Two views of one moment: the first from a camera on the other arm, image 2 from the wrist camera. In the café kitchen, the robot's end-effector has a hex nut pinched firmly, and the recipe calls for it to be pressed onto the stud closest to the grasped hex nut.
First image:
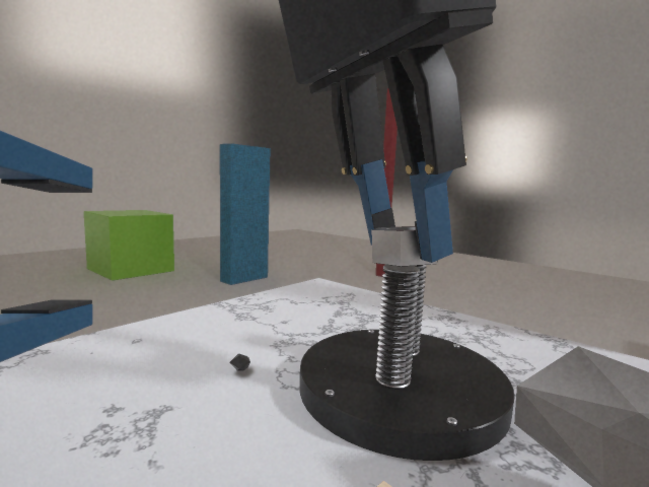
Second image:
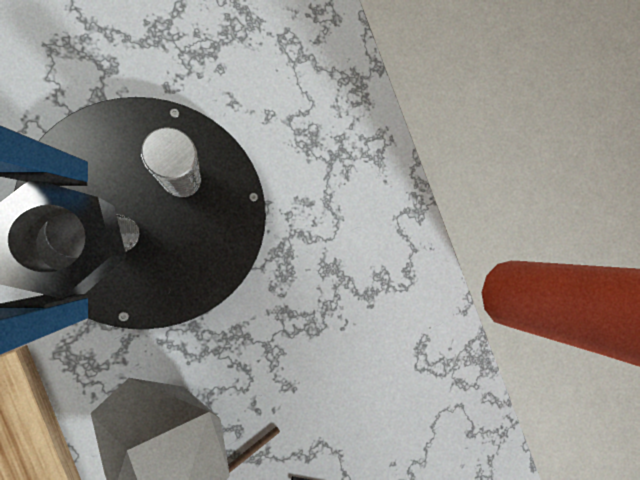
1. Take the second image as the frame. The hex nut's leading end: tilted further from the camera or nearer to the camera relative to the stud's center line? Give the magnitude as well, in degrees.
nearer, 3°
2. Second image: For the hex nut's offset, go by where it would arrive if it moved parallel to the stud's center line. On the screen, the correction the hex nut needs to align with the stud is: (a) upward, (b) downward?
(a) upward
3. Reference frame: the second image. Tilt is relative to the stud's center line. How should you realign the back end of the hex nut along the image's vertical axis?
Tilt it down
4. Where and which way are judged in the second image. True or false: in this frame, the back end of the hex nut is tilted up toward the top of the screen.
True
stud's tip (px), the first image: [401, 267]
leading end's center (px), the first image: [406, 260]
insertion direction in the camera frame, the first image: [-0.04, 0.99, 0.16]
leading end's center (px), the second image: [70, 242]
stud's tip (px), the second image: [75, 231]
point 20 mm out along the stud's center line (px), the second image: [56, 229]
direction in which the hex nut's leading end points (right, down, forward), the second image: [-0.23, 0.08, 0.97]
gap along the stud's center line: 5.1 mm
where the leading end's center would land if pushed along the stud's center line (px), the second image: [74, 242]
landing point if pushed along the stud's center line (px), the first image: [405, 268]
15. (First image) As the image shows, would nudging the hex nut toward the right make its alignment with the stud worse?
Yes
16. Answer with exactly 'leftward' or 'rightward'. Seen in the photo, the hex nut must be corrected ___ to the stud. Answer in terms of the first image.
leftward
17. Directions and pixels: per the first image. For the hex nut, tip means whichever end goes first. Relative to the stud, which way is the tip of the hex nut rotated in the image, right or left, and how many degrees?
Right, 5 degrees
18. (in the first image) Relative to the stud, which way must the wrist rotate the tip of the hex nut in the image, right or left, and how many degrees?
Left, 5 degrees
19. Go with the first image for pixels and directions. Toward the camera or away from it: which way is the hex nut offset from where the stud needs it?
Toward
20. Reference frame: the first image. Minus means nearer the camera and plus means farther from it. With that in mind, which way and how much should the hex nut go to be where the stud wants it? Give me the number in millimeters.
+3.9 mm
